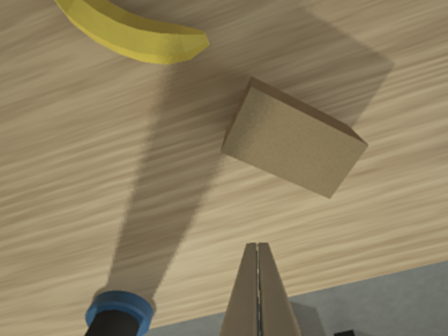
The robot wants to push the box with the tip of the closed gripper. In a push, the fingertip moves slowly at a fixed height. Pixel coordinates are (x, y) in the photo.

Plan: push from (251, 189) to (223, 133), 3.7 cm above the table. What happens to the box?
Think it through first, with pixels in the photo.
In the photo, it goes mostly up.
The center of mass is at (290, 136). Projected to the push's height, it's at (291, 140).
The push's line passes left of the center of mass.
Pushing up, left of the center of mass, turns it clockwise.
Answer: It slides, and turns clockwise by about 15° (seen from above).
